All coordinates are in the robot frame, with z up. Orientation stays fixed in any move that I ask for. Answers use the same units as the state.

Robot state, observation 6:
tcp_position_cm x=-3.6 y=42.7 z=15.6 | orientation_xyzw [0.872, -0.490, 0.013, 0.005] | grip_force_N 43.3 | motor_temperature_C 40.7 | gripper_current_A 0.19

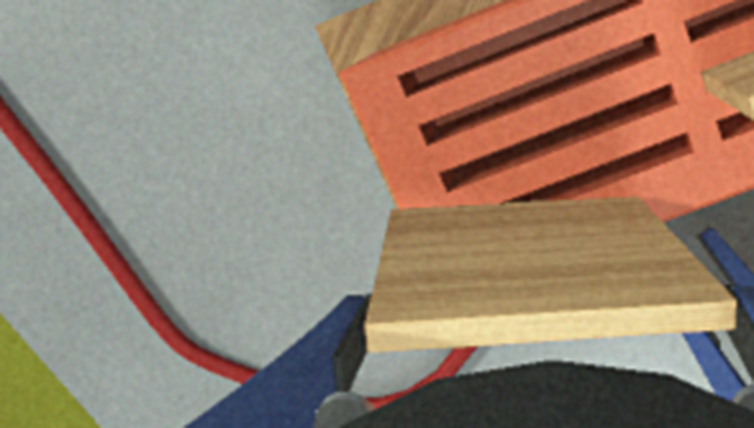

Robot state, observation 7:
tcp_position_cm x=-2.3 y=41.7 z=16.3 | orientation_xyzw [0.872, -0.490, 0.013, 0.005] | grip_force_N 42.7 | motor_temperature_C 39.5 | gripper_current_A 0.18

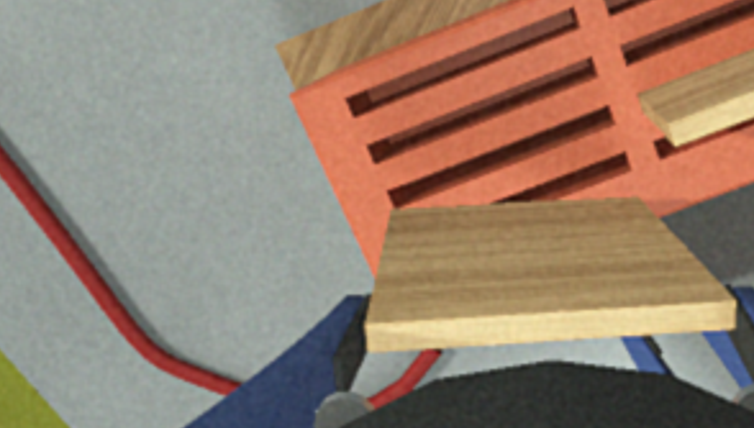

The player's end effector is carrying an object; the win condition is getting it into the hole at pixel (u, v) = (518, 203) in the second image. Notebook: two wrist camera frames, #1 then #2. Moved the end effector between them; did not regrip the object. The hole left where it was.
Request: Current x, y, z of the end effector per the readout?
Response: x=-2.3 y=41.7 z=16.3
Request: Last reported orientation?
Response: [0.872, -0.490, 0.013, 0.005]
